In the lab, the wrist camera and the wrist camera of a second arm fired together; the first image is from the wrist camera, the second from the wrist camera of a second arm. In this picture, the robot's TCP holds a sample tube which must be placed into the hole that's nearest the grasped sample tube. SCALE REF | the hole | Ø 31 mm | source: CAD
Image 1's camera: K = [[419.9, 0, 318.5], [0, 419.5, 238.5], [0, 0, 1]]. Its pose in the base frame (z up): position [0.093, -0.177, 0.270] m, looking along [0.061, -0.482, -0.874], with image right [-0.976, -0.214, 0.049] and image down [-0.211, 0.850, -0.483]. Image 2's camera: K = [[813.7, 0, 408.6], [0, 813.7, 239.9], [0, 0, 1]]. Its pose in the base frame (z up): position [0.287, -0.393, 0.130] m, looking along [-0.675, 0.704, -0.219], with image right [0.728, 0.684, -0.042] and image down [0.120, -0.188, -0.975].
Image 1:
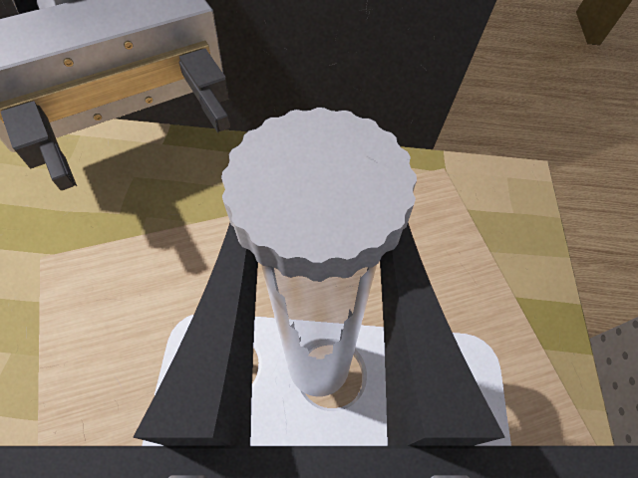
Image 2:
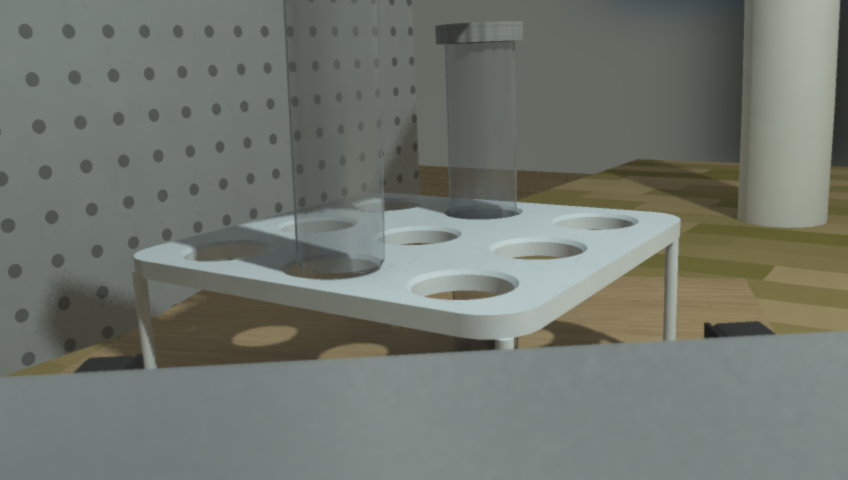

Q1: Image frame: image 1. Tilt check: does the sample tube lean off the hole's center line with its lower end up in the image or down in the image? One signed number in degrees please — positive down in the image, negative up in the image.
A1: +2

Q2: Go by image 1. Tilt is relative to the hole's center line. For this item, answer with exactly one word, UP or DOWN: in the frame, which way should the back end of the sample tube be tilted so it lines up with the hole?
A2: DOWN

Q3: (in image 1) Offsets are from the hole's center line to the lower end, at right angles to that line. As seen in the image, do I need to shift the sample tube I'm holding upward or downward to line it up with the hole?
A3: downward

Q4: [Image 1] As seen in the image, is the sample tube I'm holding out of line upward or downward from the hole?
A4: upward

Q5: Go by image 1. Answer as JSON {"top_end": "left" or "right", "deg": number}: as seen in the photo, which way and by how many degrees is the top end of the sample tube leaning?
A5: {"top_end": "left", "deg": 3}

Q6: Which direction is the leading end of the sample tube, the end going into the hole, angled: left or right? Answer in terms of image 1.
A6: right

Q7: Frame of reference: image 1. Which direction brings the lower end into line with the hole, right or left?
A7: Right
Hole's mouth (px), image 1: (331, 373)
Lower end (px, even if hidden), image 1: (319, 365)
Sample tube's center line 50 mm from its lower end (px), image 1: (319, 332)
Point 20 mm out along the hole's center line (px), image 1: (335, 364)
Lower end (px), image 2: (341, 262)
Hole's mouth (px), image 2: (332, 265)
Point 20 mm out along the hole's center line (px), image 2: (328, 206)
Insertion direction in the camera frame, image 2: [0.04, 0.97, 0.22]
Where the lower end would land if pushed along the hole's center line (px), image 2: (341, 269)
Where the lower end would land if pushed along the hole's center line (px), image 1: (318, 366)

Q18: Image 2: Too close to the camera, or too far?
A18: Too close.

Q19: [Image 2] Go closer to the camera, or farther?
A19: Farther.
